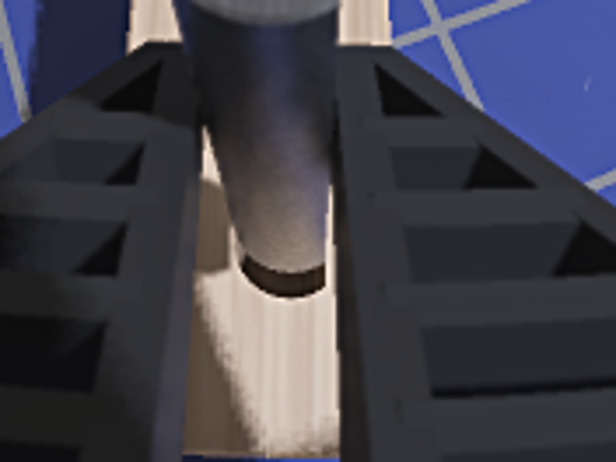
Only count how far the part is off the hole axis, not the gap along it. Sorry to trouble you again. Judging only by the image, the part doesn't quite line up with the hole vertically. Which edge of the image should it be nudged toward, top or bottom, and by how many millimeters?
Top, 1.6 mm
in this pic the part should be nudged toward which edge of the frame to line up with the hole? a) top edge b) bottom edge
a
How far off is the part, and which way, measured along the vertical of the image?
1.6 mm toward the bottom
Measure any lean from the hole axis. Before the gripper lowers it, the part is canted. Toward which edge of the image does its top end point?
Left
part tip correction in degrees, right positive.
-2
